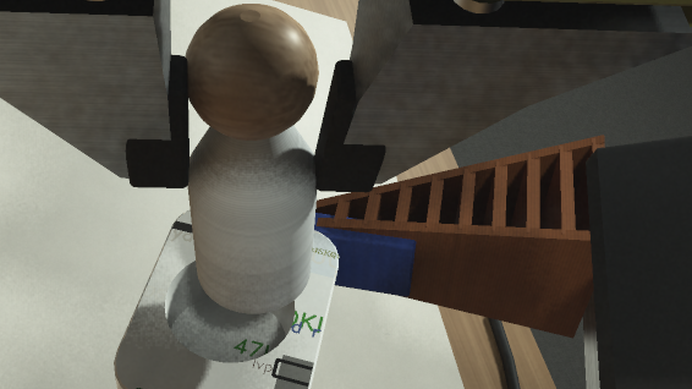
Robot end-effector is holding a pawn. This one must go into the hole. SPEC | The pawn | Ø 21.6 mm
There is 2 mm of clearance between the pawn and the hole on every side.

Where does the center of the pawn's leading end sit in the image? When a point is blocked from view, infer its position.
x=253, y=267
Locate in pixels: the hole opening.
x=230, y=304
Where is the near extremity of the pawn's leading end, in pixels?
x=250, y=312
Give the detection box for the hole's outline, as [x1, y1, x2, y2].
[164, 252, 294, 362]
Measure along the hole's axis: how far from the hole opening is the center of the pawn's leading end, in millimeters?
9 mm
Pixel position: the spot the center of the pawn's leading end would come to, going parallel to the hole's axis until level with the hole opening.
x=251, y=294
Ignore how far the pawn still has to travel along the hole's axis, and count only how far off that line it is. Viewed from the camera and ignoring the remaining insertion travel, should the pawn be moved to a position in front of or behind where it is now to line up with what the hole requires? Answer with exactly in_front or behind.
in_front
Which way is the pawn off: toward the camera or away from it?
Away from the camera, 3 mm.
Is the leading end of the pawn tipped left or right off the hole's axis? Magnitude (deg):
4° right
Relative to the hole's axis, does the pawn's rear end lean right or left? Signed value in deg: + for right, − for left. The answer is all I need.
-4
